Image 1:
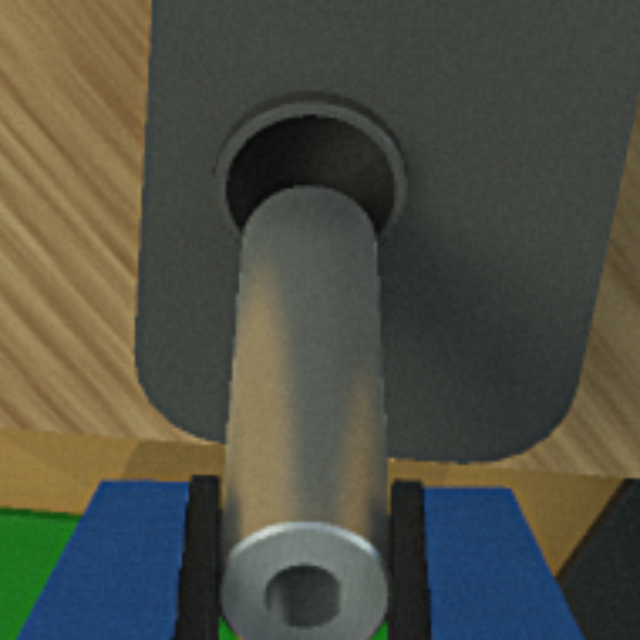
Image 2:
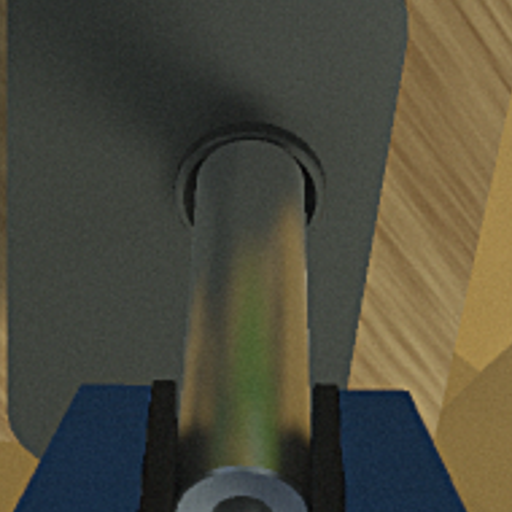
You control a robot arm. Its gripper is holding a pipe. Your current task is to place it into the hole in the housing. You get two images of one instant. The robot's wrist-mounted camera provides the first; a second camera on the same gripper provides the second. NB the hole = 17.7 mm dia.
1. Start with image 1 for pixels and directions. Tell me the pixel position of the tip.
[309, 246]

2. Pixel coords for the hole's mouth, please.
[310, 191]

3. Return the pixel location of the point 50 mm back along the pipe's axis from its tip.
[305, 539]

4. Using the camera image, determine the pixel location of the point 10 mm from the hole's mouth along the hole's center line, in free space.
[309, 240]

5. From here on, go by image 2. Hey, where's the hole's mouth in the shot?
[249, 199]

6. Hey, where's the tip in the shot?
[250, 185]

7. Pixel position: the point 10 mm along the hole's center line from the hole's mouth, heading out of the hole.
[249, 242]

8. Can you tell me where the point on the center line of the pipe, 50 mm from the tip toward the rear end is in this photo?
[243, 464]

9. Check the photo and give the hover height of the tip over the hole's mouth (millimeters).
3.5 mm

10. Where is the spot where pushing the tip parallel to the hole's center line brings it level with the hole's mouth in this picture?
[250, 170]

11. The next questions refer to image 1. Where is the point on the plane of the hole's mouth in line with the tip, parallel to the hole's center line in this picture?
[309, 229]

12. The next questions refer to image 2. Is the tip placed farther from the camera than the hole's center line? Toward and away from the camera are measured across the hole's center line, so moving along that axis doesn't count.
No

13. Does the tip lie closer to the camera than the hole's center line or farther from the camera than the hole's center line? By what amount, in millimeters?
Closer, 4.5 mm

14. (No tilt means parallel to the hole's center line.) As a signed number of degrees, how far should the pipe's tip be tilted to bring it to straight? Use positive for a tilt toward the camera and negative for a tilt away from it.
-2°
